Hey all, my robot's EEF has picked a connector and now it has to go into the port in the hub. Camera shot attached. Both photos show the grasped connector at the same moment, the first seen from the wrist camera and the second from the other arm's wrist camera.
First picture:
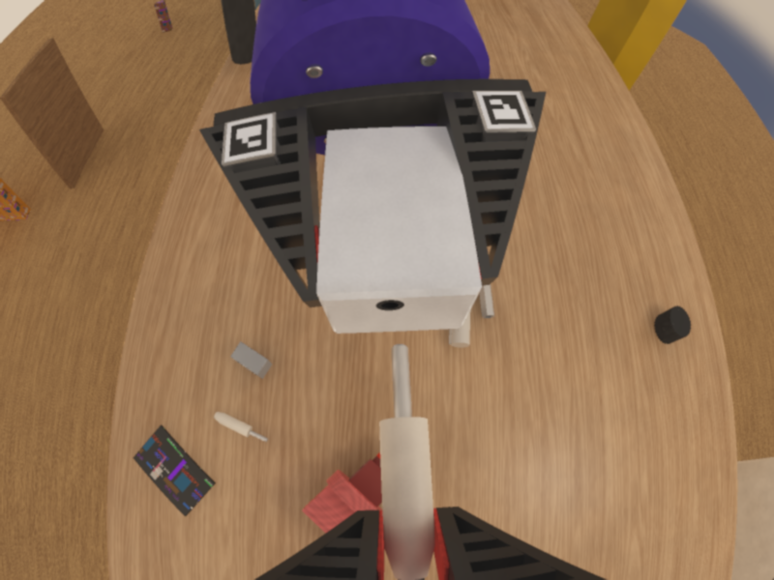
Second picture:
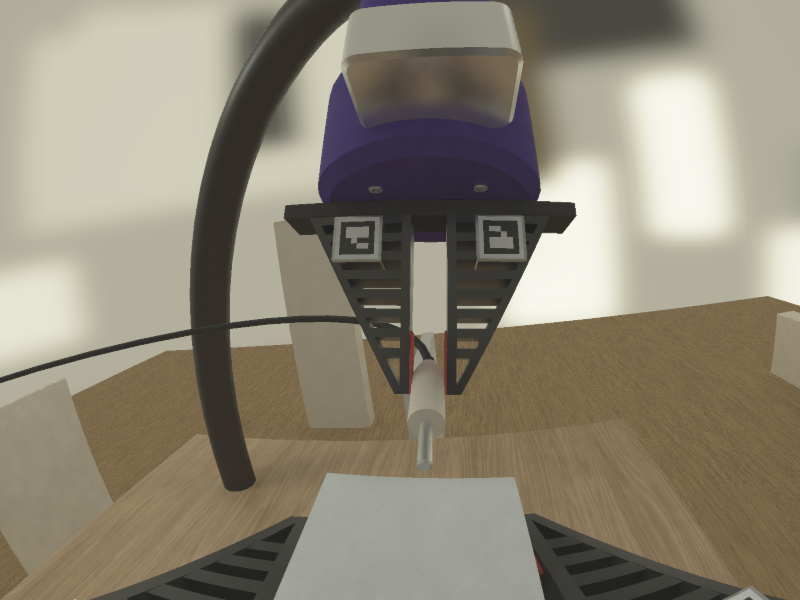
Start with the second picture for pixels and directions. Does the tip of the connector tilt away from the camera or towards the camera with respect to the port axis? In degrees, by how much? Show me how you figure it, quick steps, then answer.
Tip at (424, 466)
50 mm back along its center line: (428, 371)
If it were straight, that would be at (428, 383)
The difference has a component of 11.9 px towards the camera
At about 2.61 px/mm, that's 11.9 / 2.61 = 4.6 mm
Its back end leans asin(4.6 / 50) = 5° that way, so its tip points away from the camera
Answer: Away, 5°

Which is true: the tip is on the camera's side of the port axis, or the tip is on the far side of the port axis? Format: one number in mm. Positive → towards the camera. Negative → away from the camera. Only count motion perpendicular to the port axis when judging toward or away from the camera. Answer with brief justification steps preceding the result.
The second picture: tip at (424, 466), port at (430, 495)
The first picture: tip at (399, 346), port at (390, 305)
Let g be the gap along the axis, d the offset away from the second picture's camera, and s the offset to the right in the second picture
s ≈ -1.8 mm
In the second picture it looks 6.9 mm out along the axis: 0.64 g - 0.76 d - 0.01 s = 6.9
In the first picture it looks 9.8 mm out along the axis: 0.93 g + 0.37 d = 9.8
Solving: g = 10.6 mm, d = -0.1 mm
Answer: 0.1
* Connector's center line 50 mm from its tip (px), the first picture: (410, 563)
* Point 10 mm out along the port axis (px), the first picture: (391, 344)
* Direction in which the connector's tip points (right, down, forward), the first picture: [-0.04, -0.87, 0.49]
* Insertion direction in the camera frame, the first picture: [-0.04, -0.91, 0.41]
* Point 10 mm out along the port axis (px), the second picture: (431, 468)
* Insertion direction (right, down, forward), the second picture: [-0.09, 0.21, -0.97]
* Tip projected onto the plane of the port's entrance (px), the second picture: (422, 494)
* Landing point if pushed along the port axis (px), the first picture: (397, 304)
